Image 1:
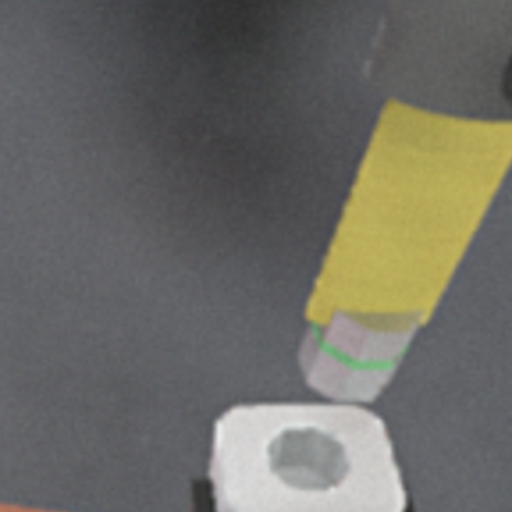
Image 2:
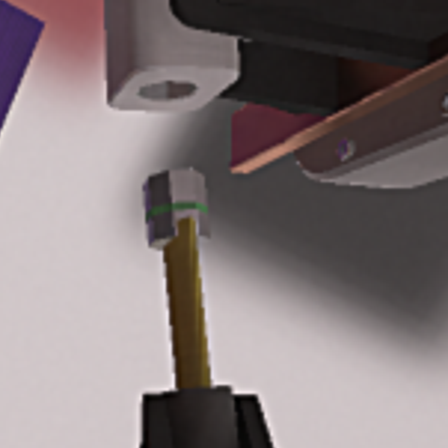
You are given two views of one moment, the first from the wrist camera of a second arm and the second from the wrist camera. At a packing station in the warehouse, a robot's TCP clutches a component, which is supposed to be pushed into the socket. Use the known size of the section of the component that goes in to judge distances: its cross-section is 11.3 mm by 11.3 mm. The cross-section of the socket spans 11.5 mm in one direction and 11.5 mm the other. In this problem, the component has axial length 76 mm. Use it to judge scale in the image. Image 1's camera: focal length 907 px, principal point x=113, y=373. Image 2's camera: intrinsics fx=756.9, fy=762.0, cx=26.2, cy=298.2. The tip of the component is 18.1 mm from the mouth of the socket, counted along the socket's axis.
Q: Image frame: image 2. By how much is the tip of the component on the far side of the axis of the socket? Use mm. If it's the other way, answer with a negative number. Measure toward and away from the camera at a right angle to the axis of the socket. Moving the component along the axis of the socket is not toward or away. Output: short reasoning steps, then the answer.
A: Image 2: tip at x=172, y=178, socket at x=166, y=92
Image 1: tip at x=341, y=371, socket at x=307, y=456
Let g be the gap along the axis, d the offset away from image 2's camera, and s the offset to the right in image 2
s ≈ 0.6 mm
In image 2 it looks 16.6 mm out along the axis: 0.95 g + 0.32 d = 16.6
In image 1 it looks 1.5 mm across the axis (right is positive): -0.75 d + 0.66 s = 1.5
Solving: g = 18.0 mm, d = -1.5 mm
Answer: -1.5
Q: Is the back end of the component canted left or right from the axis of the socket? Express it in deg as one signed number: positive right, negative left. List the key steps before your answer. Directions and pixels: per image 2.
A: Tip at x=172, y=178
50 mm back along its center line: x=197, y=434
If it were straight, that would be at x=181, y=433
The difference has a component of 15.7 px right
At about 5.35 px/mm, that's 15.7 / 5.35 = 2.9 mm
Its back end leans asin(2.9 / 50) = 3° that way, so its tip points left
Answer: 3
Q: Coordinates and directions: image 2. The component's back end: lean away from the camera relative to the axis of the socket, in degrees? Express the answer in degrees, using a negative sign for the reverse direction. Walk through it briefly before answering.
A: If it were straight, the component would be seen about 78° from end-on
It's seen about 72° from end-on
Its back end leans 78 - 72 = 6° toward the camera, so its tip points away from the camera
Answer: -6
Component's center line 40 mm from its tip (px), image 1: x=464, y=101
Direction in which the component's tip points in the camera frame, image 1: [-0.12, 0.67, 0.74]
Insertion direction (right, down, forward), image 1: [0.00, 0.68, 0.73]
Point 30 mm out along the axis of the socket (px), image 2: x=172, y=239
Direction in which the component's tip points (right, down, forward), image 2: [-0.06, -0.98, 0.18]
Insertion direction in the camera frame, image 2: [-0.02, -1.00, 0.07]
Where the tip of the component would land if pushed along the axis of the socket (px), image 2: x=169, y=89
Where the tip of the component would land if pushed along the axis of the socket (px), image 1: x=318, y=455
